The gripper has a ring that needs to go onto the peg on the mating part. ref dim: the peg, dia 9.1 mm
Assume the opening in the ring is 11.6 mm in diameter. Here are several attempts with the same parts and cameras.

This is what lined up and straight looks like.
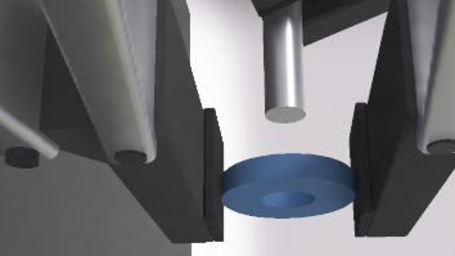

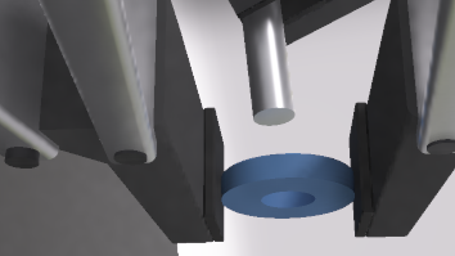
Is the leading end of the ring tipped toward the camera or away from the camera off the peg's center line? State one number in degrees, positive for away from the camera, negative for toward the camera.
0

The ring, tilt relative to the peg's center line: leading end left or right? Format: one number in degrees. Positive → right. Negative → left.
5

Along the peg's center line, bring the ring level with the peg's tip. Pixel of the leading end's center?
(280, 123)

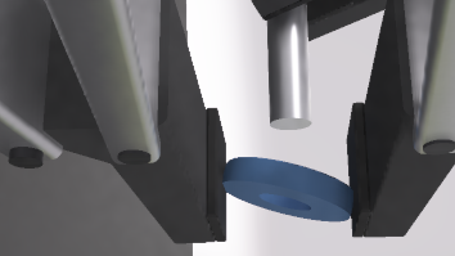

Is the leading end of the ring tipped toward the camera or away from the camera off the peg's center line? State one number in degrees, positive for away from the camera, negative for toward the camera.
1

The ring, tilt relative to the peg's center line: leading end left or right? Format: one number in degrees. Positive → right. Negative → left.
16

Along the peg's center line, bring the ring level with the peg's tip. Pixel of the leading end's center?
(288, 124)

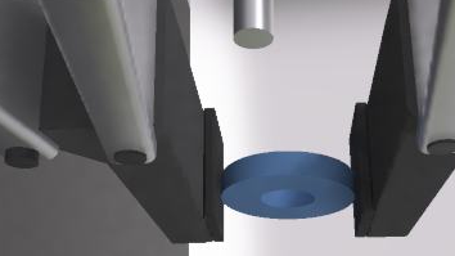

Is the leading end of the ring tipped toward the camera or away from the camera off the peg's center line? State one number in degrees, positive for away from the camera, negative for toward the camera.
1

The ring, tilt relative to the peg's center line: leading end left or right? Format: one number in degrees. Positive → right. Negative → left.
1

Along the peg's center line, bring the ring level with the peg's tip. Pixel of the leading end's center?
(285, 46)

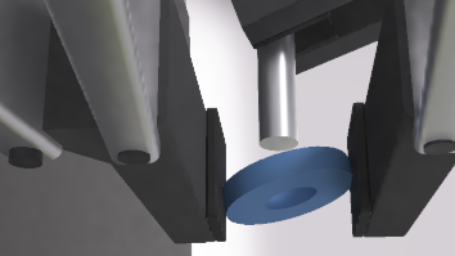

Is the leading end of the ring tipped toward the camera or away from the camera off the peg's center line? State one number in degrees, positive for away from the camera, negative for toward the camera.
1

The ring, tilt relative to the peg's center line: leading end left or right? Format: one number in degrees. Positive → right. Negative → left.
-14

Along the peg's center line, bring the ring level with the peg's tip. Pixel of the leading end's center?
(282, 128)

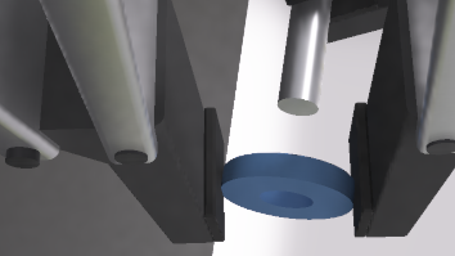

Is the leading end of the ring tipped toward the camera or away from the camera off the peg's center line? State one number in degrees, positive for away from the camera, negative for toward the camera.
0

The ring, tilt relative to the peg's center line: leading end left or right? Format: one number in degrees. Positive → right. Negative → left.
0

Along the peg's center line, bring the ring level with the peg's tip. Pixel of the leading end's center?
(298, 111)

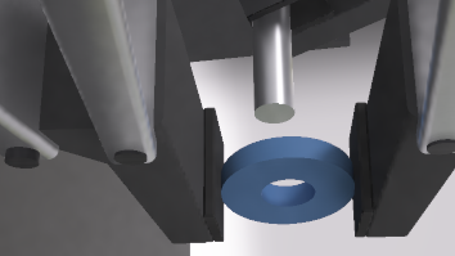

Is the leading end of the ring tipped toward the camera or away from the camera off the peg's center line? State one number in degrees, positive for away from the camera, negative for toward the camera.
6

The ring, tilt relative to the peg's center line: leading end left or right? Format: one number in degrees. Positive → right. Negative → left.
0

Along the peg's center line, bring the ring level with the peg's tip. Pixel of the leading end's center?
(284, 113)

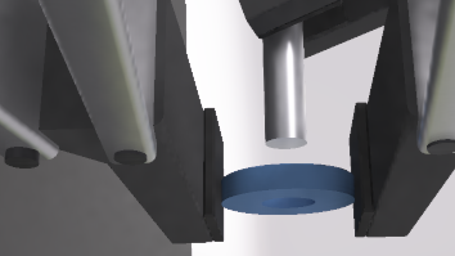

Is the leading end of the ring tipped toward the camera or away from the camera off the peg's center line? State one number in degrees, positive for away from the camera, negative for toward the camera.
0

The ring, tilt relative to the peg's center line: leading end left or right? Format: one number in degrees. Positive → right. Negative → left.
0

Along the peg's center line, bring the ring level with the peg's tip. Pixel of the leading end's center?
(286, 144)
